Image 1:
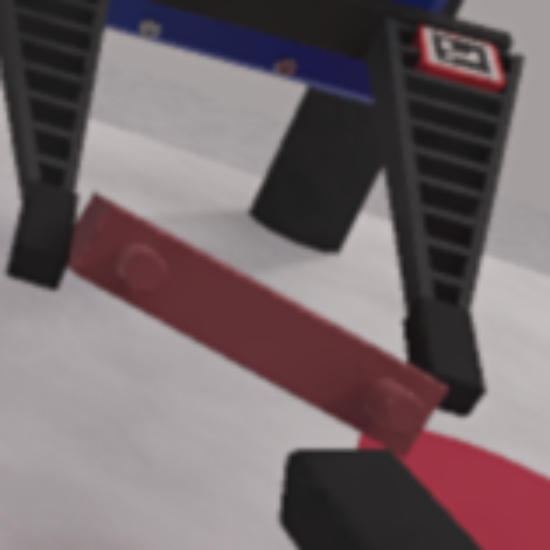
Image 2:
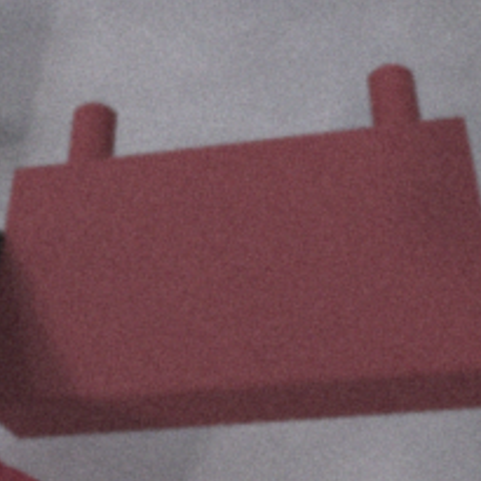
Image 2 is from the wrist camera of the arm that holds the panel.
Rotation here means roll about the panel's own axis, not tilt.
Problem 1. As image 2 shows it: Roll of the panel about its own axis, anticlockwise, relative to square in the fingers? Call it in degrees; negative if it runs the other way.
12
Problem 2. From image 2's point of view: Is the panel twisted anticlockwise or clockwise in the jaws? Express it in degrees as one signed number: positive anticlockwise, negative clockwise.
12
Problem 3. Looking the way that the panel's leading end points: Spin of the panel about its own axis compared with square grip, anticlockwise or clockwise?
anticlockwise
